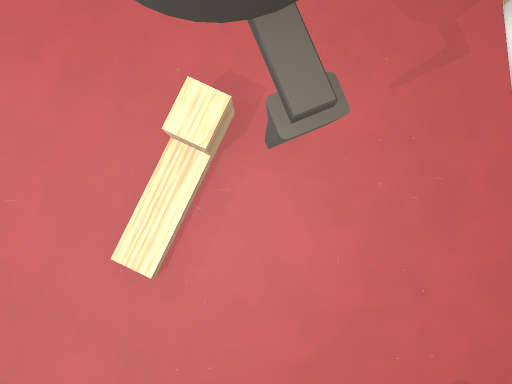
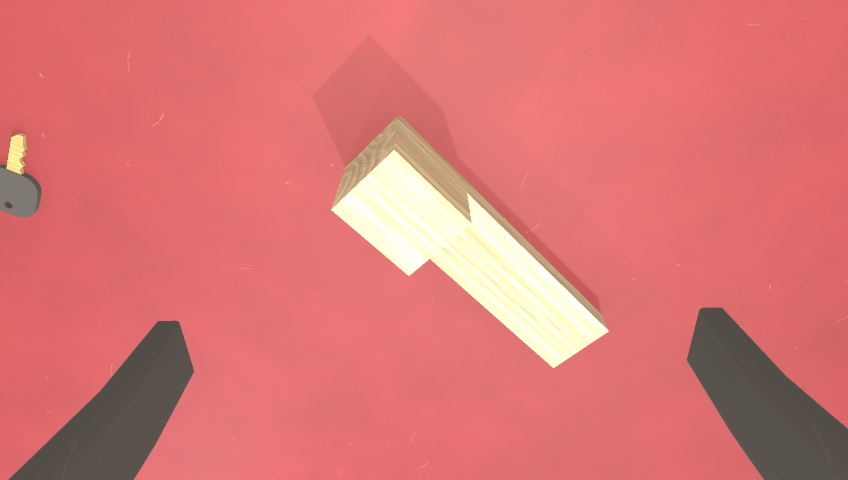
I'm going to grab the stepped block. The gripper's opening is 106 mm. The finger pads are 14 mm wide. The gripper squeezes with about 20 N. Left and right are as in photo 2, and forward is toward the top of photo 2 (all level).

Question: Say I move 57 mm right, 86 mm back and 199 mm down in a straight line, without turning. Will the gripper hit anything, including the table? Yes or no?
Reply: Yes
